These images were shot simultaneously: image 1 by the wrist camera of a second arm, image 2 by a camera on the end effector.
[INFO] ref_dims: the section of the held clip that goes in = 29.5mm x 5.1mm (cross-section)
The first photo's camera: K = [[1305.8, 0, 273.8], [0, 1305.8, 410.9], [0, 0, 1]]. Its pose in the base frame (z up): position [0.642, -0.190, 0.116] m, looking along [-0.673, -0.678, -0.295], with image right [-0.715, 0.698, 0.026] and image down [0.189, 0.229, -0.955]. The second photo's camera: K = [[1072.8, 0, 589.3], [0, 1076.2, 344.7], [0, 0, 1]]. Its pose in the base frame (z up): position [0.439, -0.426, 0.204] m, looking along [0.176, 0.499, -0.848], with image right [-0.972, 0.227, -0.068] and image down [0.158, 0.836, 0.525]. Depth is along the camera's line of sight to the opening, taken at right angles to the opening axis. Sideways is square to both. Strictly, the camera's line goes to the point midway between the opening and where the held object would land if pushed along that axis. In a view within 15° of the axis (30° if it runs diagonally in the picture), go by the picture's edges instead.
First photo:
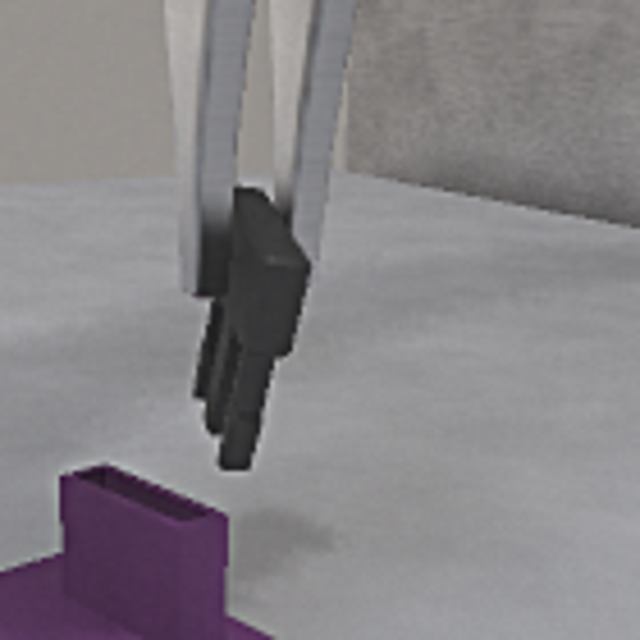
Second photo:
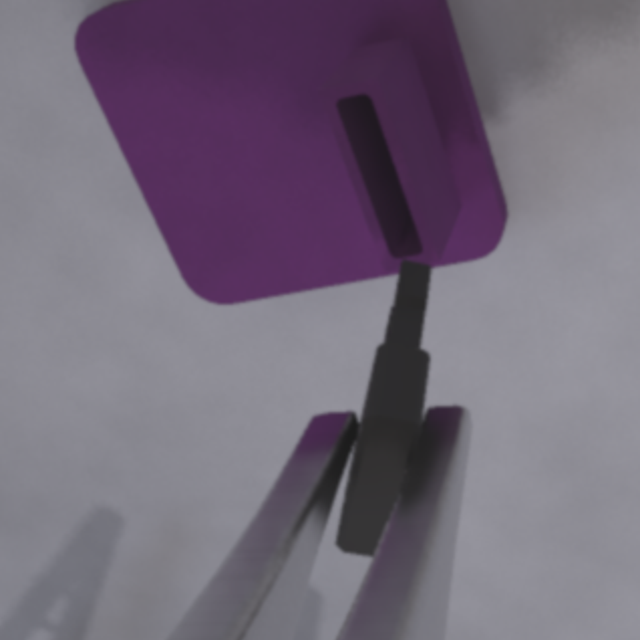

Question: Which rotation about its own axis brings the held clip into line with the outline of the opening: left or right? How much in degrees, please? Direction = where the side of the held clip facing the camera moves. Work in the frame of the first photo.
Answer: Right, 30°
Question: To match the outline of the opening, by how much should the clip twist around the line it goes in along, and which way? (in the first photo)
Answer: Anticlockwise, 30°.
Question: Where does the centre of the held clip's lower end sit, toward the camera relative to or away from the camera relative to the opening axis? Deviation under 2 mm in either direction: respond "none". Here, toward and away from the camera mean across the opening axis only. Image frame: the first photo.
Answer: Toward
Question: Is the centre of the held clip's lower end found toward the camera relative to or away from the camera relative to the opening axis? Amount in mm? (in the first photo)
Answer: Toward, 14 mm
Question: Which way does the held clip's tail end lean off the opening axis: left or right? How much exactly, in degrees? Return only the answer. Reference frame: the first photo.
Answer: Right, 10°
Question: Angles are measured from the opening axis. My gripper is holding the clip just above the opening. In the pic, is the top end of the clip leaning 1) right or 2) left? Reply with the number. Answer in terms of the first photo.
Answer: 1
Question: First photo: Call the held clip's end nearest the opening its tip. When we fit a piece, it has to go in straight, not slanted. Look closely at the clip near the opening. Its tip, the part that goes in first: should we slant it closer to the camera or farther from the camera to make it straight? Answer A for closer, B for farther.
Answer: A
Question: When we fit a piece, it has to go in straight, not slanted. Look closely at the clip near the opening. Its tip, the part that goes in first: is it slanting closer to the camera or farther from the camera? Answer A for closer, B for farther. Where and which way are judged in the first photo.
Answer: B
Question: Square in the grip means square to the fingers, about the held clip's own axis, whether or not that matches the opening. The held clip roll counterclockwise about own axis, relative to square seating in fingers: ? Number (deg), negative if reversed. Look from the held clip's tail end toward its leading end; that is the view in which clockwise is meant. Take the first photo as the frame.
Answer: -23
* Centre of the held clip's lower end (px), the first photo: [219, 430]
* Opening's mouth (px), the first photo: [140, 494]
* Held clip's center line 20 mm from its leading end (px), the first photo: [243, 322]
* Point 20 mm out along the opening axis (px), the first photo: [140, 388]
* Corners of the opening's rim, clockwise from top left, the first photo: [75, 475], [103, 468], [210, 514], [182, 523]
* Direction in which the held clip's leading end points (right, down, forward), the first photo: [-0.21, 0.88, 0.43]
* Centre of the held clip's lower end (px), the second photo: [403, 318]
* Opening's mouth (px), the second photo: [381, 179]
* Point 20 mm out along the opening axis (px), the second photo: [352, 229]
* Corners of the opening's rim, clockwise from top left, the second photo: [333, 99], [369, 92], [425, 253], [391, 259]
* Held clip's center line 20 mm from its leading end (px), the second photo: [389, 406]
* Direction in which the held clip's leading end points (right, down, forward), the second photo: [-0.01, -0.71, 0.71]
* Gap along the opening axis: 17 mm
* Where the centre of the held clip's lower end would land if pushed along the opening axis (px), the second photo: [422, 273]
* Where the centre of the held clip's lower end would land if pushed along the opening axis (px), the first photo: [218, 522]
